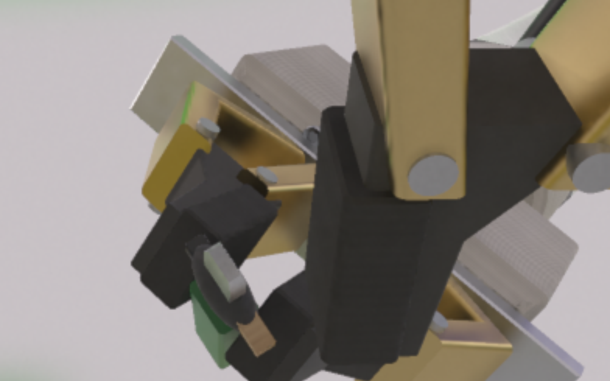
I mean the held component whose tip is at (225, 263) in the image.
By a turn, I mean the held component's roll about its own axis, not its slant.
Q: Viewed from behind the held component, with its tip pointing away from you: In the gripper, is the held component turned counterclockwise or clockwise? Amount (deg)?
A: 14° counterclockwise
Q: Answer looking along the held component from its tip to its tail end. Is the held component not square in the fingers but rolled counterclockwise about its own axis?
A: no
